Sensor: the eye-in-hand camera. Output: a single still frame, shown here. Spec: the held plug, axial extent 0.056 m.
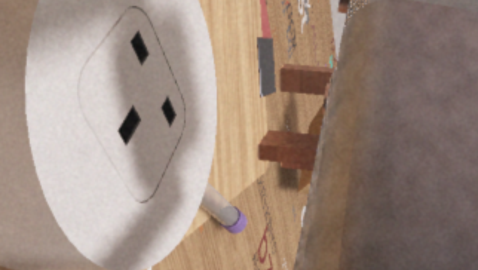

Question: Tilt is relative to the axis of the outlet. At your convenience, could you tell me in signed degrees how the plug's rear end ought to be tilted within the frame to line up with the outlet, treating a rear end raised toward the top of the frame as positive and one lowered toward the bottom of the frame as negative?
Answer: +7°
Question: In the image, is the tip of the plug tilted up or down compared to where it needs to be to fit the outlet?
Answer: up
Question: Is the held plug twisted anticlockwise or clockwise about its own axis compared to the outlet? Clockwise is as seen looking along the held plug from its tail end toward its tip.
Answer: clockwise
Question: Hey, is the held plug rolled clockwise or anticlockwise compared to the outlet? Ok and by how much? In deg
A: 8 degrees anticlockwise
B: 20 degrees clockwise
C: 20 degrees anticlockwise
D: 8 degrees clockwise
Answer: B
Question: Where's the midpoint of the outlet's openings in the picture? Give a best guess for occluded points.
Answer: [141, 104]
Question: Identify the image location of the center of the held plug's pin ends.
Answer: [271, 131]
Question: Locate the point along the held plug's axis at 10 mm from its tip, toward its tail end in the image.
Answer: [311, 135]
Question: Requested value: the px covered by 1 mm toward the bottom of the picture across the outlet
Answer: 3.9
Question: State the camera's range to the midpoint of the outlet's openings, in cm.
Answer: 14.4 cm
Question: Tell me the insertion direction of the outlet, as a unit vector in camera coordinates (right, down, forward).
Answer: [-1.00, 0.03, 0.09]
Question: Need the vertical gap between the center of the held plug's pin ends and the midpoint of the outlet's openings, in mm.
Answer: 34.1
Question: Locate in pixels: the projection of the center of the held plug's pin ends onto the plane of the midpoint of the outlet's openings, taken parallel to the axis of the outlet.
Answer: [139, 134]
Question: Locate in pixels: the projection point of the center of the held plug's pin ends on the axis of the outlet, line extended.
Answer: [271, 101]
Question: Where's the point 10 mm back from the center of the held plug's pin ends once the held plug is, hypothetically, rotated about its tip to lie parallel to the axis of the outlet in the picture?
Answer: [311, 130]
